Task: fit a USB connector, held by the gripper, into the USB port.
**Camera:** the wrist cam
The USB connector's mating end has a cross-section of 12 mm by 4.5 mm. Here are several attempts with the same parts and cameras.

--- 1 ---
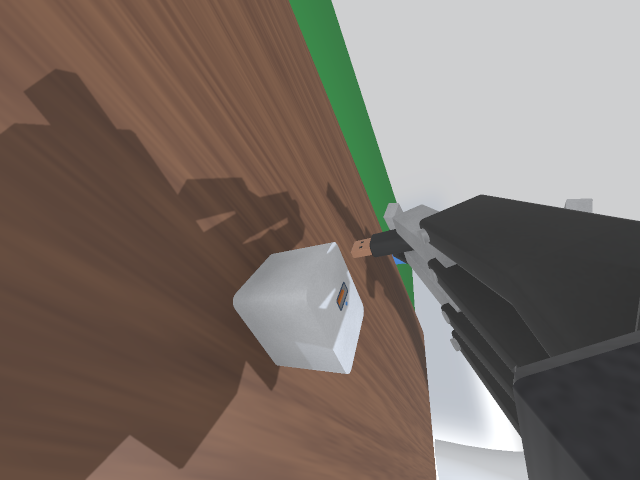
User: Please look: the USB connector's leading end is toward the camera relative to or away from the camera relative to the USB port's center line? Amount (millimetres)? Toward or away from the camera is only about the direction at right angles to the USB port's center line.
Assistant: Away, 22.1 mm
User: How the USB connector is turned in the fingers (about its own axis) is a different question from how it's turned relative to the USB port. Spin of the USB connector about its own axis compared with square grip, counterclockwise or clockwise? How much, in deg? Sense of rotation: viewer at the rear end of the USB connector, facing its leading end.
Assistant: Counterclockwise, 1°
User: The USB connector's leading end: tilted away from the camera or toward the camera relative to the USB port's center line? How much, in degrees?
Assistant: Away, 1°

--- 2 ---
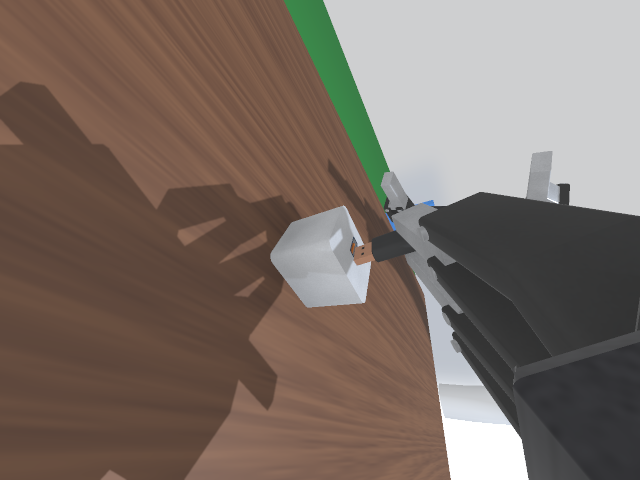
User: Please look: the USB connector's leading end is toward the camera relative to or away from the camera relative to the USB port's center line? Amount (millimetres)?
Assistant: Toward, 7.3 mm
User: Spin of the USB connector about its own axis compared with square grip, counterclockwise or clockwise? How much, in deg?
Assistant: Counterclockwise, 8°
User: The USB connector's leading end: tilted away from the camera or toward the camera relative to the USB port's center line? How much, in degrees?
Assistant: 0°

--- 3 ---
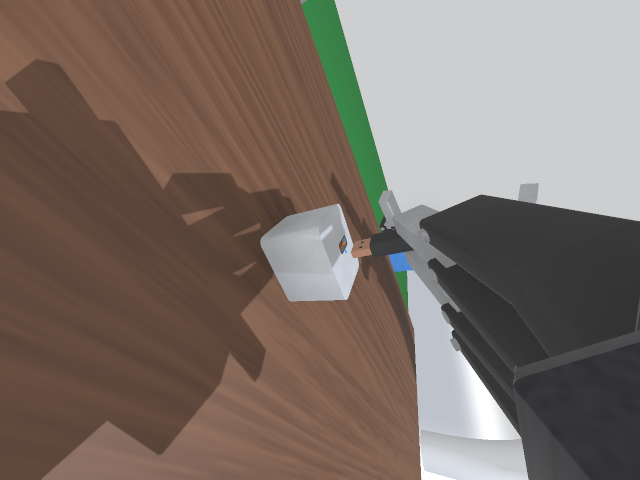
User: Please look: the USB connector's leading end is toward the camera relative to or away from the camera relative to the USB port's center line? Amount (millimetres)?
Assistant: Toward, 7.1 mm
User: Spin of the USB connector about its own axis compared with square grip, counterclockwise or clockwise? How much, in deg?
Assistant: 0°
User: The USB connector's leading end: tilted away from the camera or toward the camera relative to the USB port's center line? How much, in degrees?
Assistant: Away, 2°

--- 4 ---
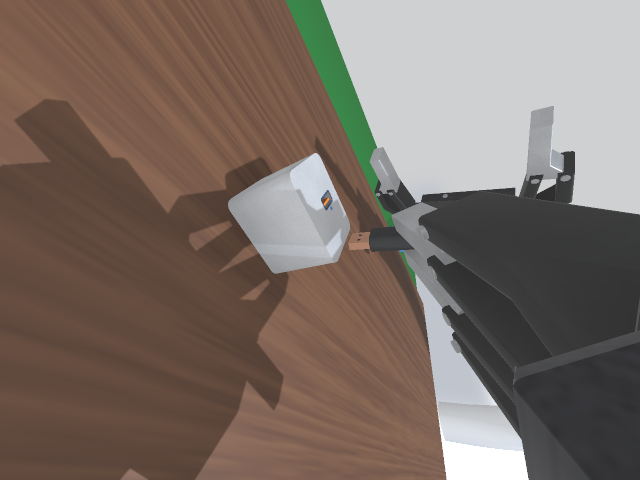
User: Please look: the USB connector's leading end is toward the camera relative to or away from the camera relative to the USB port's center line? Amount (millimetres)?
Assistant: Away, 8.9 mm
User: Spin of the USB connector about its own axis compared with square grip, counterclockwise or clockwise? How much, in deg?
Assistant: 0°
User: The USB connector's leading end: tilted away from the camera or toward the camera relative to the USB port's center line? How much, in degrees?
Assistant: Toward, 4°

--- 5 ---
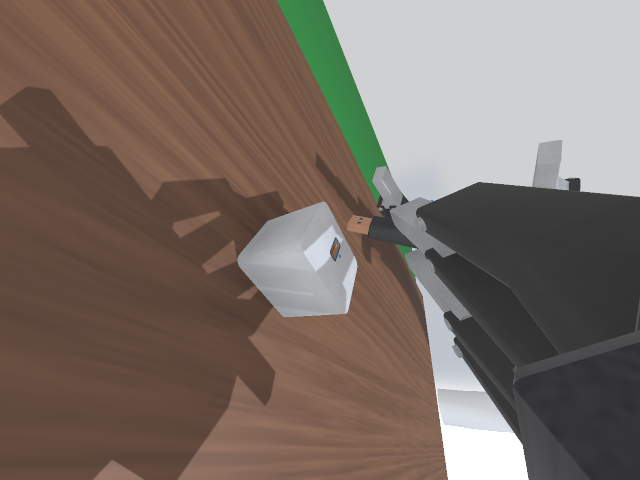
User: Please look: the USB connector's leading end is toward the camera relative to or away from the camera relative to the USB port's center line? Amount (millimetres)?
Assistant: Away, 9.0 mm
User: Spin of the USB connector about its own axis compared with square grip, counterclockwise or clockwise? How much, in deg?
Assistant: Clockwise, 3°
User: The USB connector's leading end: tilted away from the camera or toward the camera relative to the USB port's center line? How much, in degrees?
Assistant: Toward, 9°

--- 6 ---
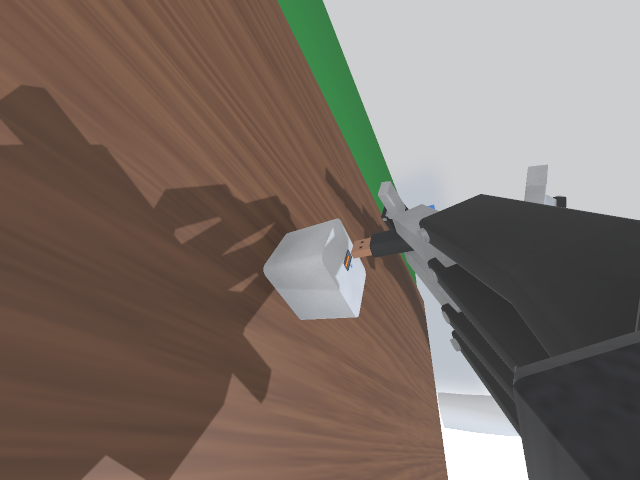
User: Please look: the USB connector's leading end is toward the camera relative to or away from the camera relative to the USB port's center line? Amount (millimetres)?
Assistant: Toward, 4.5 mm
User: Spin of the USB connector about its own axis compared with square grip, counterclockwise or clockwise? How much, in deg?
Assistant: Counterclockwise, 3°
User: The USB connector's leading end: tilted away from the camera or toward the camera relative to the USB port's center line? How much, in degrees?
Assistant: 0°

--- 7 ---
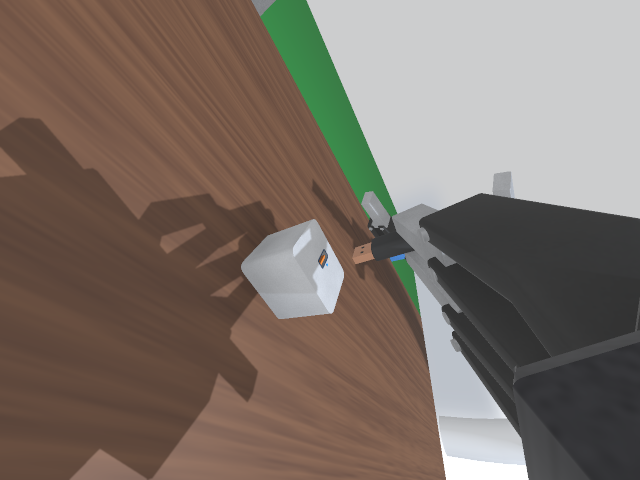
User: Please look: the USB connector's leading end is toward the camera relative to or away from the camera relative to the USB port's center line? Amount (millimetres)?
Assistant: Toward, 3.9 mm
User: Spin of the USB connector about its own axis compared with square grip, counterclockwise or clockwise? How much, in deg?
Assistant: Clockwise, 1°
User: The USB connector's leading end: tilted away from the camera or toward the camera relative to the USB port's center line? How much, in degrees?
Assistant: Toward, 1°

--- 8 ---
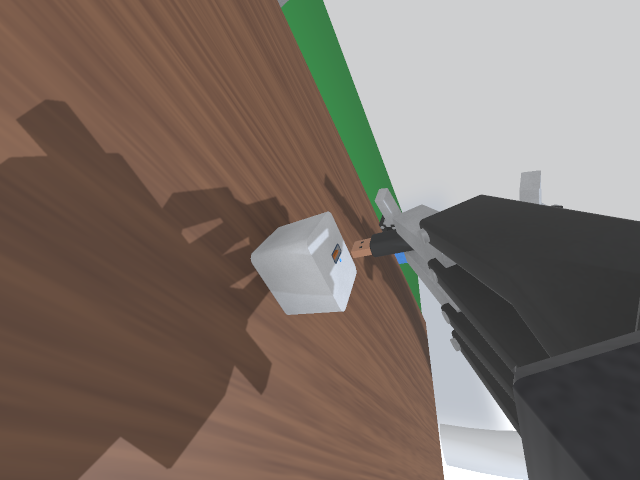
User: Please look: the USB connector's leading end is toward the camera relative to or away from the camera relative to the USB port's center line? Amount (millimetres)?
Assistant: 0.0 mm
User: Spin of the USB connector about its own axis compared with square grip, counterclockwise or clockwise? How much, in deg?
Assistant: 0°
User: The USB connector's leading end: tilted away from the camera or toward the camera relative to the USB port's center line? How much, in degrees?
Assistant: 0°
